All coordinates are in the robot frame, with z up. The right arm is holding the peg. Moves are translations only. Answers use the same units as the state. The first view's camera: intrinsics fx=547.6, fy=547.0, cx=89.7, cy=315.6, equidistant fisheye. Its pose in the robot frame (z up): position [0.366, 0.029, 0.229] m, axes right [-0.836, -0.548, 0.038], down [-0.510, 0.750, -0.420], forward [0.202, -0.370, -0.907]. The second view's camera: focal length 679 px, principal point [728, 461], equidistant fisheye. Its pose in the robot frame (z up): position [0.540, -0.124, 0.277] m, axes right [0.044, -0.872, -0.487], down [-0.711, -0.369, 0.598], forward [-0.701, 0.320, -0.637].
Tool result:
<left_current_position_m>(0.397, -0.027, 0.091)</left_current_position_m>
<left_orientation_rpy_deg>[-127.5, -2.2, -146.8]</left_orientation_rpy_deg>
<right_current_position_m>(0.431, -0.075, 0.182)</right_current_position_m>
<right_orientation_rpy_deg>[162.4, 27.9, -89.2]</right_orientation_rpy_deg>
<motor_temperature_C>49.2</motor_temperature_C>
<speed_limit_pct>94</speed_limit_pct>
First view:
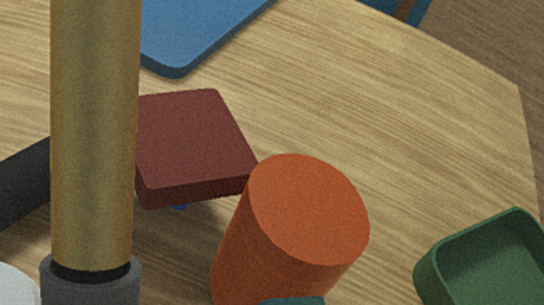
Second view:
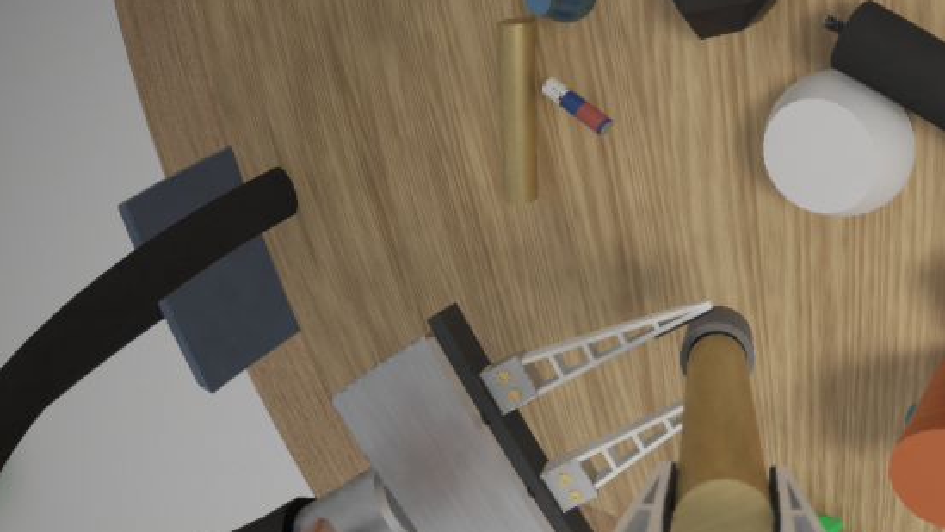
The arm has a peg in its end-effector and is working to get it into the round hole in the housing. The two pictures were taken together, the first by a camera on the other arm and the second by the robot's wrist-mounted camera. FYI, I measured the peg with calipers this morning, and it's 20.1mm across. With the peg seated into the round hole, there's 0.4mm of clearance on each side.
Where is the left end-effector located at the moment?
(0.397, -0.027, 0.091)

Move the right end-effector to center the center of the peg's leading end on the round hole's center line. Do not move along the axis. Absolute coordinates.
(0.431, -0.075, 0.182)

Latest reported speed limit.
94%
